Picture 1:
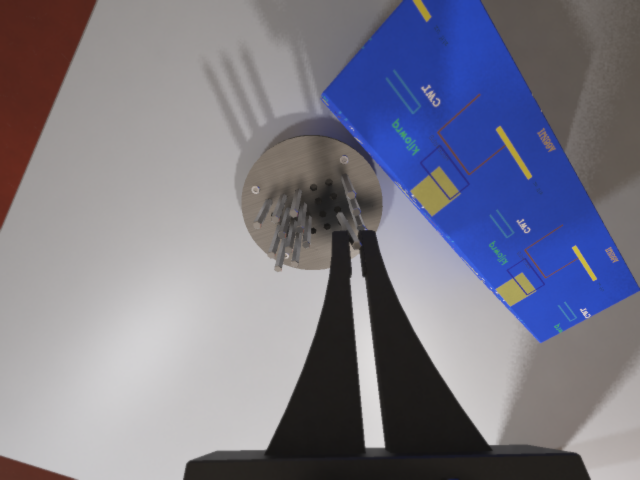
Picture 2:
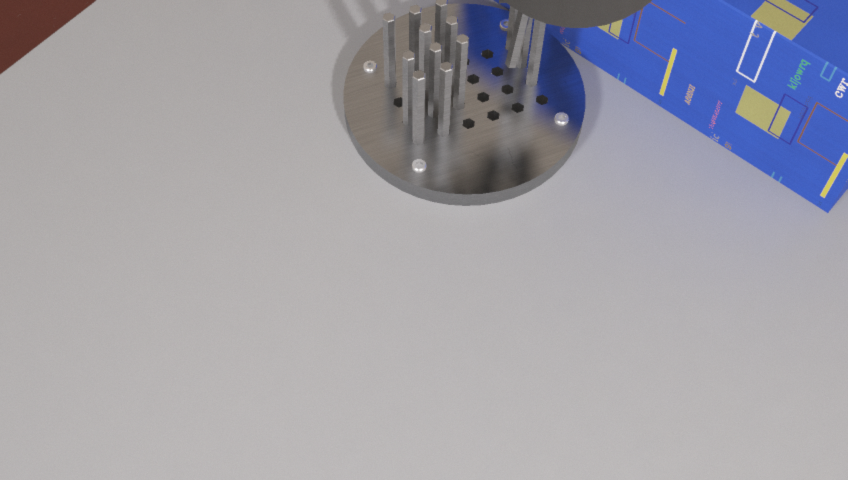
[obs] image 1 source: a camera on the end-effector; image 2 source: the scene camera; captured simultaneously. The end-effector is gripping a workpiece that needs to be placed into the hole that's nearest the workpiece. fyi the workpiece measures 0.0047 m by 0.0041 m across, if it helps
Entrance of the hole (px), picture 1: (337, 209)
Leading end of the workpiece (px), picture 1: (340, 215)
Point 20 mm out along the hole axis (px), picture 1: (339, 221)
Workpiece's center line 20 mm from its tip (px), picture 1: (346, 227)
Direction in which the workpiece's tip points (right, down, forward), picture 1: [-0.11, -0.41, 0.91]
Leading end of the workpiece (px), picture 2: (511, 64)
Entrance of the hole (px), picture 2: (507, 89)
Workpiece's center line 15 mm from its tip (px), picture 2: (518, 35)
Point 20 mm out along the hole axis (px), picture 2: (511, 54)
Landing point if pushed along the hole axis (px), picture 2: (508, 87)
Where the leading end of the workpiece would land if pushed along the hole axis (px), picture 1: (338, 208)
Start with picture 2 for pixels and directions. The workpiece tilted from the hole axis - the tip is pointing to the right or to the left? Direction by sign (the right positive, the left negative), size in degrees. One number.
-5
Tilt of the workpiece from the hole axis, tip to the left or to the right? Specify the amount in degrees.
Left, 5 degrees
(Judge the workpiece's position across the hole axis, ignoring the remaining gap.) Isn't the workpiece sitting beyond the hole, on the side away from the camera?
Yes
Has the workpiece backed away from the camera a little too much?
Yes
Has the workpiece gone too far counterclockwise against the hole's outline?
No
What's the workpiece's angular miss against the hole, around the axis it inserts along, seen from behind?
17 degrees clockwise
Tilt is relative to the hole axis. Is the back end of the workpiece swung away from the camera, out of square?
Yes
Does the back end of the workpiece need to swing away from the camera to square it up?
No
